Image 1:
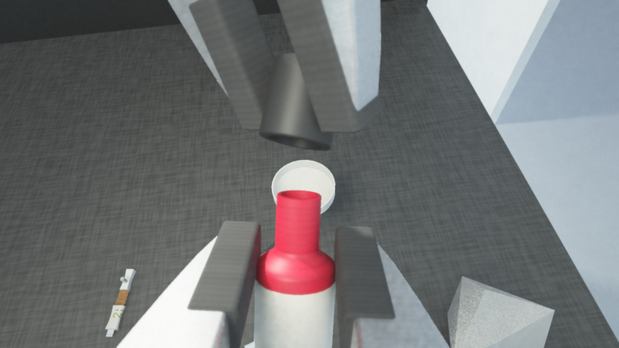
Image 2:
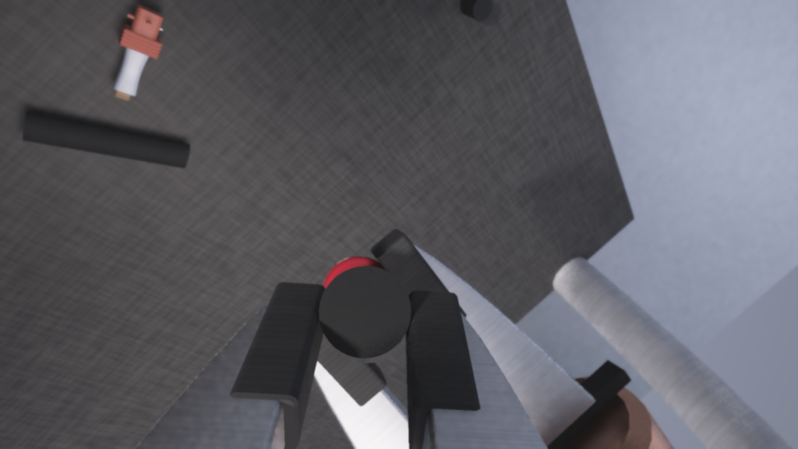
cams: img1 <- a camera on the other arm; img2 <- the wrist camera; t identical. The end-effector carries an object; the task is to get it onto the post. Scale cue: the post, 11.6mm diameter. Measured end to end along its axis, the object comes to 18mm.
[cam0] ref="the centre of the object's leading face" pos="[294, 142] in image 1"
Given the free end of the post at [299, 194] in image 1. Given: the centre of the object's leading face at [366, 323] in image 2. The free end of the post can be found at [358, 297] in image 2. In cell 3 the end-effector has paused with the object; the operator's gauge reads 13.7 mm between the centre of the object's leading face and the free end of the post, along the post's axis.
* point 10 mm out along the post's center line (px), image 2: [358, 301]
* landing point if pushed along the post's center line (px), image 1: [292, 198]
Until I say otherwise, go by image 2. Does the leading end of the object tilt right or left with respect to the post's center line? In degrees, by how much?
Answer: right, 1.3 deg
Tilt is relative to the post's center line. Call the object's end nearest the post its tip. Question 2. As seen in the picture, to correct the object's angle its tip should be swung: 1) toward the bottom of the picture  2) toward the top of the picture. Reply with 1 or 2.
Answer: 2
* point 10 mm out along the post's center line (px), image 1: [300, 155]
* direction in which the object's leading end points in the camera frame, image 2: [-0.05, 0.33, 0.94]
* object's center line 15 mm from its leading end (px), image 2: [365, 313]
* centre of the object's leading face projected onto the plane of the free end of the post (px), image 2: [365, 315]
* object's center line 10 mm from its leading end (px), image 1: [303, 102]
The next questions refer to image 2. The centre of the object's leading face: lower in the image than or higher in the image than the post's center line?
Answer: lower
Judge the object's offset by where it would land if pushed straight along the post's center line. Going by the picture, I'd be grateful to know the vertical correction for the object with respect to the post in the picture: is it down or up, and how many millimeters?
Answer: Up, 4.5 mm
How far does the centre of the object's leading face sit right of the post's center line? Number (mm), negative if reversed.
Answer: +1.9
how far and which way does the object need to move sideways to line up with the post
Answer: 1.9 mm left
